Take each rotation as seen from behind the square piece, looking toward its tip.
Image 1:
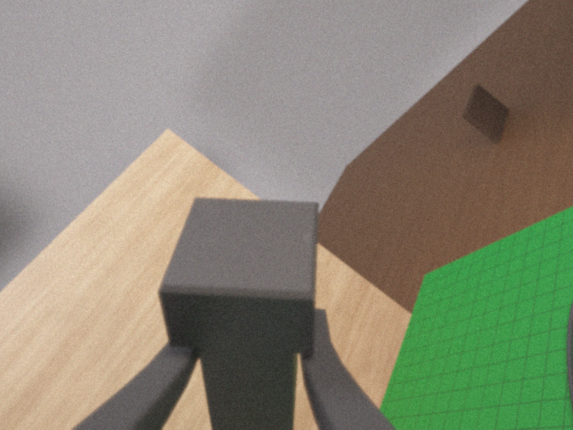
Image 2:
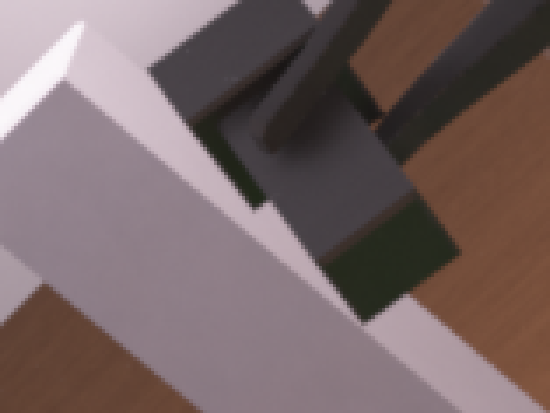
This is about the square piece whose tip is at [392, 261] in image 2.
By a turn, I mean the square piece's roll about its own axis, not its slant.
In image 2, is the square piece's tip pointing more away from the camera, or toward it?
toward

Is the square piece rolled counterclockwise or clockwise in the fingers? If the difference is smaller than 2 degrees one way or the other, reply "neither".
clockwise
